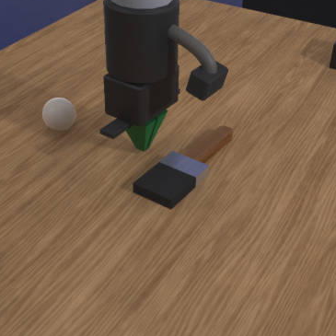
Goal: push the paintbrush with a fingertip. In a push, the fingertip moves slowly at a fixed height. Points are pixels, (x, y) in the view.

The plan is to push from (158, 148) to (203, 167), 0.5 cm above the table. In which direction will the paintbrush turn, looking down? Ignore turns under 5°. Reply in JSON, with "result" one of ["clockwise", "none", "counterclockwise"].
{"result": "clockwise"}
